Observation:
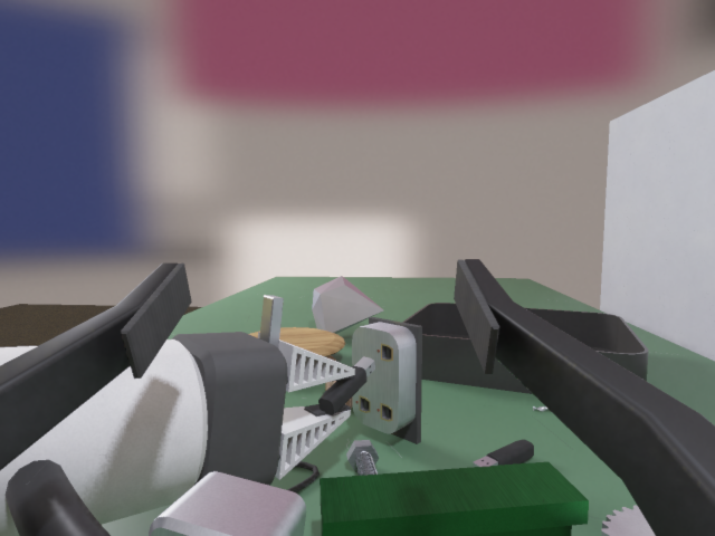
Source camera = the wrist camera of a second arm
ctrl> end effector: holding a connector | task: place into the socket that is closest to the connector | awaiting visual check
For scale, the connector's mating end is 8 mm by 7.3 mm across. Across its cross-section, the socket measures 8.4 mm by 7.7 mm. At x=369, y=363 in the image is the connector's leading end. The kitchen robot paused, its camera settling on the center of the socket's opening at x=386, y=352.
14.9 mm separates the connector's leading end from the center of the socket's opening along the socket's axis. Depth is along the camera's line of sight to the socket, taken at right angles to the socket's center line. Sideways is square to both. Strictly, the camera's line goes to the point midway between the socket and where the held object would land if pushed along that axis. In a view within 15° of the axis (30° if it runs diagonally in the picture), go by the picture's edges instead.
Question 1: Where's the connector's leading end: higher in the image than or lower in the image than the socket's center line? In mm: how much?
3 mm lower

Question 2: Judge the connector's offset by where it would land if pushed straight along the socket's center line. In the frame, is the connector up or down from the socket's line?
It's down from the line in the frame.

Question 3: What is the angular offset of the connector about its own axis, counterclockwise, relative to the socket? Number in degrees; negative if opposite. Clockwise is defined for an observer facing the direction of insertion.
-2

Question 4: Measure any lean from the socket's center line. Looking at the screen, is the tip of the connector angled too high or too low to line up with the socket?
Too high

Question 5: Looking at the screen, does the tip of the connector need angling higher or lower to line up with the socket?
Lower

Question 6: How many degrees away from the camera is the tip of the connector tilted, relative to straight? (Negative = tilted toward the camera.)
3°

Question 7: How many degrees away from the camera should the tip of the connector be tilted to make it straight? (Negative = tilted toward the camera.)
-3°

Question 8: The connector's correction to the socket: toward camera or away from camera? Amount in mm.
Toward camera, 2 mm.

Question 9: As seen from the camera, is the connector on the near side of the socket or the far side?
far
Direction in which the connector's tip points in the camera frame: [0.52, -0.33, 0.79]
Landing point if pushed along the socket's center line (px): x=385, y=357
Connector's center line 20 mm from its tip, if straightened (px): x=346, y=371
